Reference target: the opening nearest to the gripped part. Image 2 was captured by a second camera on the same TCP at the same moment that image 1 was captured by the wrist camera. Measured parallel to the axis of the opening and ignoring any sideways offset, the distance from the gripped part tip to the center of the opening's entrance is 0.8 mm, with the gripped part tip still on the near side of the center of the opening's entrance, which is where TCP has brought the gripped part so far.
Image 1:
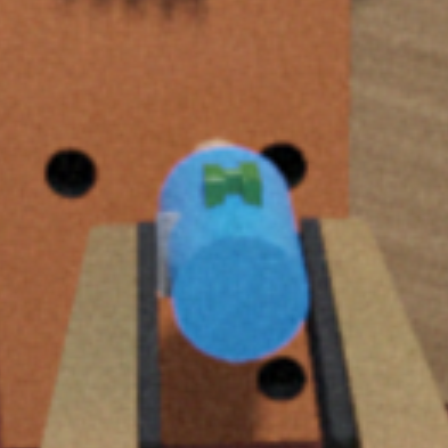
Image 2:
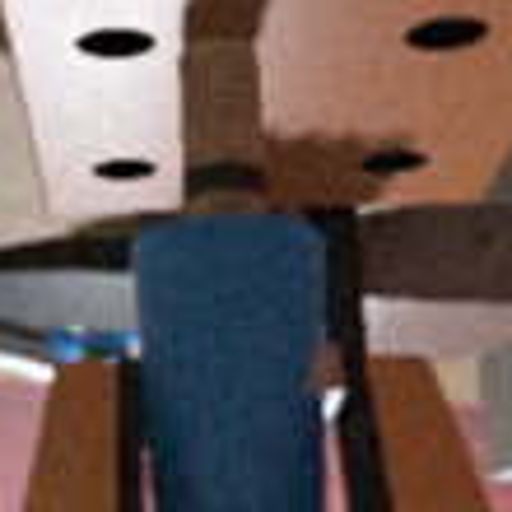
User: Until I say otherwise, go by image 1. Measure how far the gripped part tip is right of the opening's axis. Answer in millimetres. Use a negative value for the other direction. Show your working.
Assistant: Tip at (215, 163), opening at (280, 167)
Gap along the axis ≈ 0.8 mm
Pushed straight in, it lands at (215, 161)
Its miss has a component of 61.4 px left
Scale that way ≈ 7.0 px/mm
Offset = 61.4 / 7.0 = 8.8 mm
Answer: -8.8
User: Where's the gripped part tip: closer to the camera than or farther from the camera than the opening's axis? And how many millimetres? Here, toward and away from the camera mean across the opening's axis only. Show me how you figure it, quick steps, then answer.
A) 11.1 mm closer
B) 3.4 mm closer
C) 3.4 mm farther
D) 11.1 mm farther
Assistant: Image 1: tip at (215, 163), opening at (280, 167)
Image 2: tip at (218, 54), opening at (115, 43)
Let g be the gap along the axis, d the offset away from image 1's camera, and s the offset to the right in image 1
s ≈ -8.8 mm
In image 1 it looks -3.6 mm out along the axis: 0.34 g + 0.94 d + 0.08 s = -3.6
In image 2 it looks 1.2 mm out along the axis: 0.91 g - 0.41 d + 0.11 s = 1.2
Solving: g = 0.9 mm, d = -3.4 mm
Answer: B
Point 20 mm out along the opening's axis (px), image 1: (299, 217)
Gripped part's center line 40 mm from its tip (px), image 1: (237, 283)
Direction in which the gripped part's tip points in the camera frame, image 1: [0.00, -0.24, 0.97]
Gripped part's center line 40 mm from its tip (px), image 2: (238, 498)
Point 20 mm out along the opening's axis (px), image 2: (120, 254)
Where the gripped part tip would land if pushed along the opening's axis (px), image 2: (217, 46)
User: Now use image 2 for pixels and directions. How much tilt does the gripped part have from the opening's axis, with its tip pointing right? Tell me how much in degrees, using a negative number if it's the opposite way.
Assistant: 0
